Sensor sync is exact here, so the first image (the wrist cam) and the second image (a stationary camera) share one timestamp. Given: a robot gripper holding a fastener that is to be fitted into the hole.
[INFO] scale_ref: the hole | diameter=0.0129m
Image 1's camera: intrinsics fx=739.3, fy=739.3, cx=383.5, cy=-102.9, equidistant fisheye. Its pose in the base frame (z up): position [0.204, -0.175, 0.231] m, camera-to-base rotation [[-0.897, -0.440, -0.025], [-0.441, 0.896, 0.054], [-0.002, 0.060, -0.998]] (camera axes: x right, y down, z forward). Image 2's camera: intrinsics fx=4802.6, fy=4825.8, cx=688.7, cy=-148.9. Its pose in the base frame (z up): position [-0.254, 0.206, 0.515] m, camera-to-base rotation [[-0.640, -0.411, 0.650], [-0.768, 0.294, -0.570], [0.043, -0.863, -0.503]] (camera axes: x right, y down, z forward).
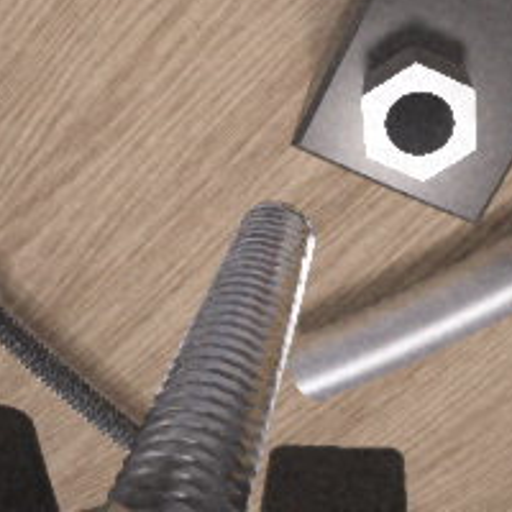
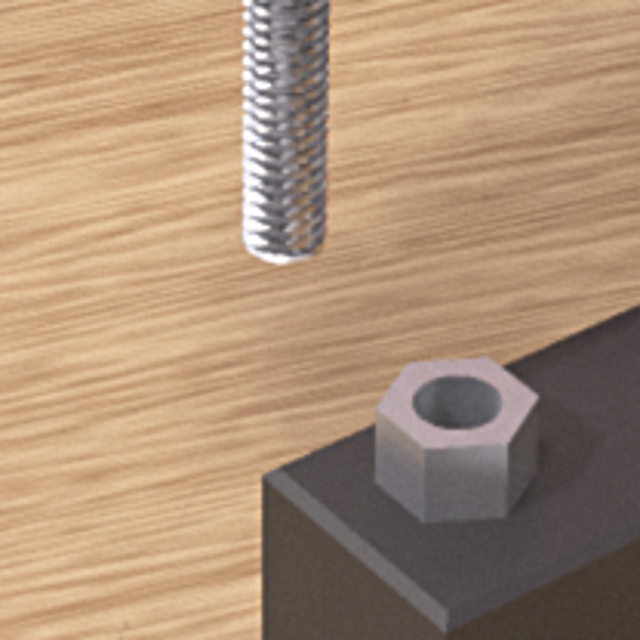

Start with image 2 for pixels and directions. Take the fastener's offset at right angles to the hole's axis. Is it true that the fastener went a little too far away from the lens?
Yes
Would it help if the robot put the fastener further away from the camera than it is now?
No
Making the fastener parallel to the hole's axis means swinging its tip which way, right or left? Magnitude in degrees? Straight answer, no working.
0°
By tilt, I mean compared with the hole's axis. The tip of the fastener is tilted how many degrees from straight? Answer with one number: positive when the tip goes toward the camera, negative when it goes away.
+3°
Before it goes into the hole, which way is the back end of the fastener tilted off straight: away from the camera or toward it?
The back end is tilted 3° away from the camera.
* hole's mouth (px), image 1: (419, 123)
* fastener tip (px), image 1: (277, 233)
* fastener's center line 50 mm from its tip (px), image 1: (199, 448)
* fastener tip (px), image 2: (285, 243)
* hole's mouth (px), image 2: (457, 402)
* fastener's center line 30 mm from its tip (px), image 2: (286, 55)
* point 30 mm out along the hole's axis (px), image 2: (461, 227)
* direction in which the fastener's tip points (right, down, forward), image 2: [-0.05, 0.89, 0.46]
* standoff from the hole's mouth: 25 mm
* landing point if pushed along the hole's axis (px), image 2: (284, 391)
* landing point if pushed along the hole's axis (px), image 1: (295, 167)
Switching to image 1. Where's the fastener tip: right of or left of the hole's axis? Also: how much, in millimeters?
left, 22 mm
